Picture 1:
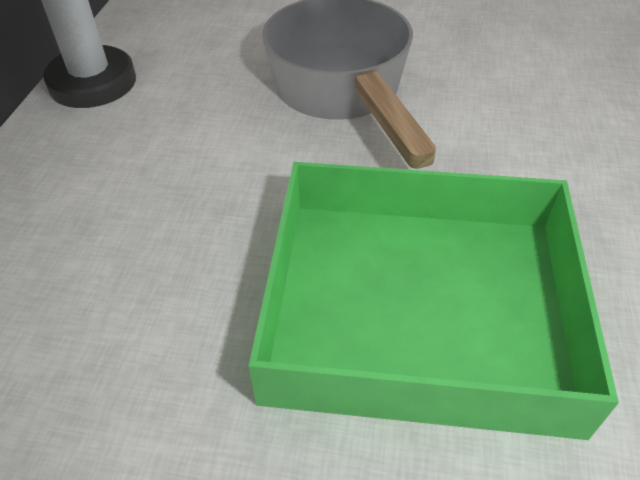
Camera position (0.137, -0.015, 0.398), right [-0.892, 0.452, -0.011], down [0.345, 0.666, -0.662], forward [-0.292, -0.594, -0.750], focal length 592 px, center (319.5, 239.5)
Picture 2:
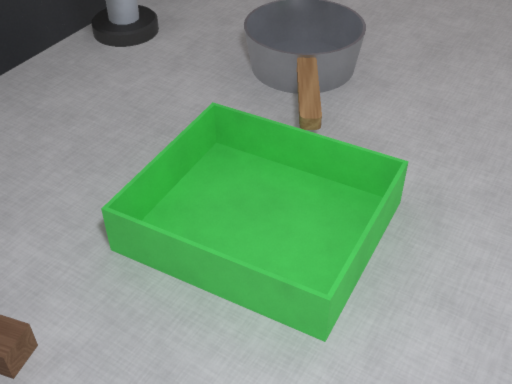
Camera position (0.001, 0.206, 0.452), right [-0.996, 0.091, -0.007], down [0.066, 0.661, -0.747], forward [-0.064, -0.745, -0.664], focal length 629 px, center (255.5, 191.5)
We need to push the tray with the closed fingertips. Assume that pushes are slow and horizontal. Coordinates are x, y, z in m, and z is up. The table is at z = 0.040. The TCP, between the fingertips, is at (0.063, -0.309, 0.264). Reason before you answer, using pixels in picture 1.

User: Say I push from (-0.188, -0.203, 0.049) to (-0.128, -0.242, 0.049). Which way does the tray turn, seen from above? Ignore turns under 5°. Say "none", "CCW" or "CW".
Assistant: Center of mass: (421, 292)
Path: (583, 233) to (492, 226)
Looking along the push, its line passes 0.077 m right of the center of mass.
Pushing on the right turns it counterclockwise.
Answer: CCW
